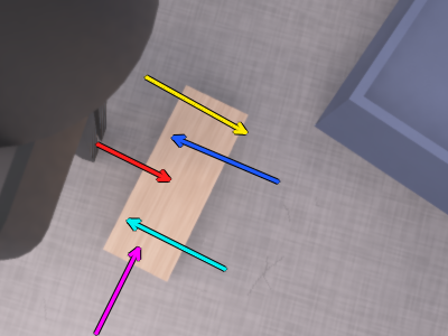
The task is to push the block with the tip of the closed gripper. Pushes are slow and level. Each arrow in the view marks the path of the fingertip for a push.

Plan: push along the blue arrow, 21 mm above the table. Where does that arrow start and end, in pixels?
From [277, 181] to [174, 137]

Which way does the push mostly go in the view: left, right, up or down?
left

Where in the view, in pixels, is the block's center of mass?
[175, 184]

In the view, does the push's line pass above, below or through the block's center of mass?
Above it

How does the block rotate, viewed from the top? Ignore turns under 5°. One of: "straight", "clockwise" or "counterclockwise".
counterclockwise
